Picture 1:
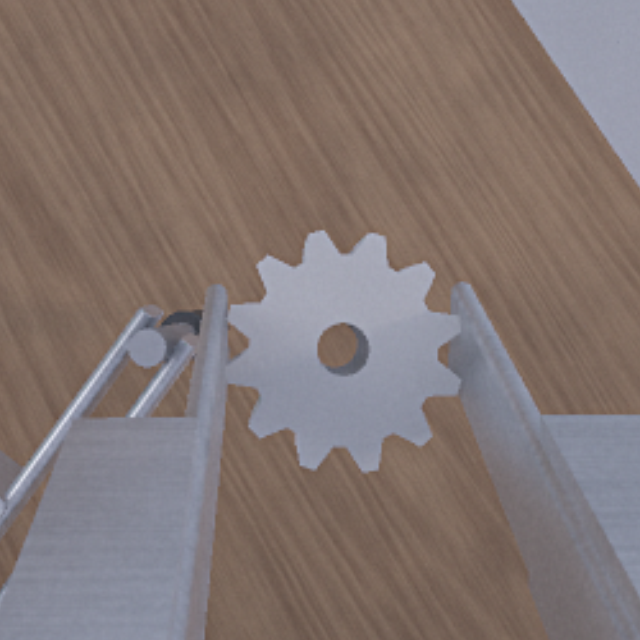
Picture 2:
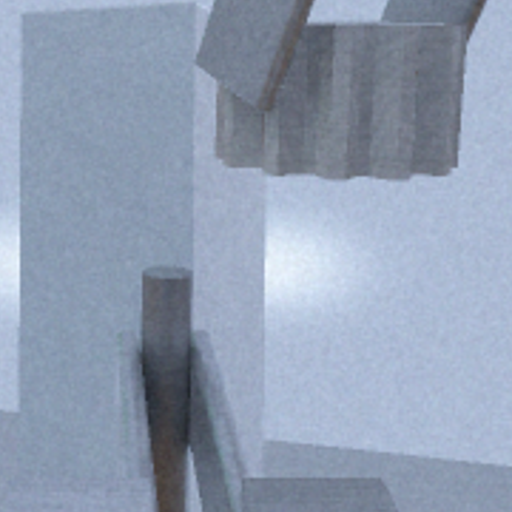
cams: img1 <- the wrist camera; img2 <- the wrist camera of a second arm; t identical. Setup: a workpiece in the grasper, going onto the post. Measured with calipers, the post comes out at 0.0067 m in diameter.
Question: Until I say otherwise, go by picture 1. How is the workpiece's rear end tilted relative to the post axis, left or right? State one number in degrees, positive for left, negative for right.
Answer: 0
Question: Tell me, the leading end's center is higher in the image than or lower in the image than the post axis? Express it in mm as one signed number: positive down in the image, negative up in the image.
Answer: -1
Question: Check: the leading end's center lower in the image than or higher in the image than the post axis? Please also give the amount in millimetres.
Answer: 1 mm higher
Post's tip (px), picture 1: (147, 348)
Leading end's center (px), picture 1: (334, 343)
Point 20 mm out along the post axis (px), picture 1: (130, 353)
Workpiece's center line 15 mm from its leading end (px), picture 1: (340, 347)
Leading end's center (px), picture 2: (333, 161)
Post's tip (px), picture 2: (167, 272)
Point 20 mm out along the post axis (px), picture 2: (171, 120)
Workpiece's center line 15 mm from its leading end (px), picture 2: (338, 60)
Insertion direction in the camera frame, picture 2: [-0.01, 0.98, 0.18]
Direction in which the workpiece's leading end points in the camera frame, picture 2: [-0.01, 0.98, 0.18]
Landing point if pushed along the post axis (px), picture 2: (329, 239)
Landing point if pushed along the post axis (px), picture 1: (330, 341)
